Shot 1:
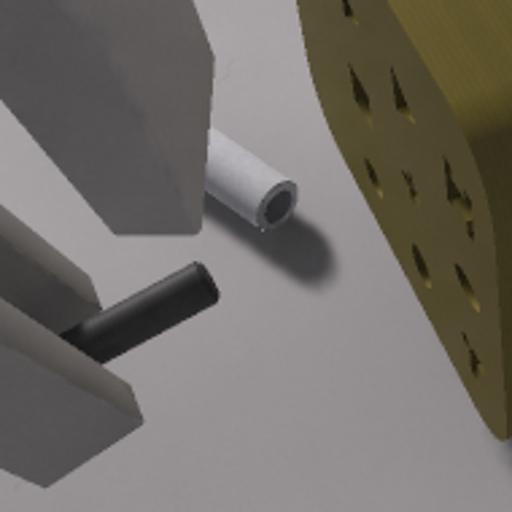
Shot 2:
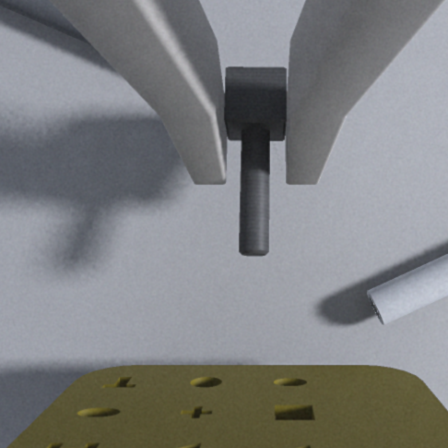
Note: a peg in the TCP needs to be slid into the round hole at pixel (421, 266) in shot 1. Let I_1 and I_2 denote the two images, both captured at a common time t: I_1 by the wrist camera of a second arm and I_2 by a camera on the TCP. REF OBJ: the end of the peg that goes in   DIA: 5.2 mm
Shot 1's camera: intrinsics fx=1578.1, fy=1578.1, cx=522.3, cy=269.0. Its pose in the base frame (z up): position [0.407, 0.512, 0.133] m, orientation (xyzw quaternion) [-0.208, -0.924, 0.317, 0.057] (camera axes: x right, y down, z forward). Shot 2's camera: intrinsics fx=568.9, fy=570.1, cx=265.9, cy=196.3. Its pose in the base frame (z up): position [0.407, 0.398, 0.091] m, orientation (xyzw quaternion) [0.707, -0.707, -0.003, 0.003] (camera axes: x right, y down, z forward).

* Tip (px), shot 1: (210, 279)
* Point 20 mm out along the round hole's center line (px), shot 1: (252, 330)
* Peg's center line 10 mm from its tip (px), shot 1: (130, 322)
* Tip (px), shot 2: (253, 254)
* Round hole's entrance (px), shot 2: (206, 382)
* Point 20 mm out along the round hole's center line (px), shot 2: (206, 266)
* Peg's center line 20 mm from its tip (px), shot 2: (255, 143)
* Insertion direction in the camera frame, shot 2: [0.00, 1.00, 0.01]
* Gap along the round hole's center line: 2.20 cm
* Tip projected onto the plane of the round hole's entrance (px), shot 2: (253, 383)
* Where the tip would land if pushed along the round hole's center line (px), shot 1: (393, 212)

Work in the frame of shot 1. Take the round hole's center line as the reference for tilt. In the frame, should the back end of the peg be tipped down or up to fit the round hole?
up

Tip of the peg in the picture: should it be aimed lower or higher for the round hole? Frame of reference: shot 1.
lower

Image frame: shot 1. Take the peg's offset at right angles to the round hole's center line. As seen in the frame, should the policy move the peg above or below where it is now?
Below

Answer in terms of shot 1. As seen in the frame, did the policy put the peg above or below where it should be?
Above

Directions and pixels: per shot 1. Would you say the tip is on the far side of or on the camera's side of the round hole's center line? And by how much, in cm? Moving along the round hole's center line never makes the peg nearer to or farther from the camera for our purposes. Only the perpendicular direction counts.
0.47 cm to the far side

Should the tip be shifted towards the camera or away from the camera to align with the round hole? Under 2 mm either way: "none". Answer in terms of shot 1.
Towards

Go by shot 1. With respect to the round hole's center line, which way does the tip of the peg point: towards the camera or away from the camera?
Towards

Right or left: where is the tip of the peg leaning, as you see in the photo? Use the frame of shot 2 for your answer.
left
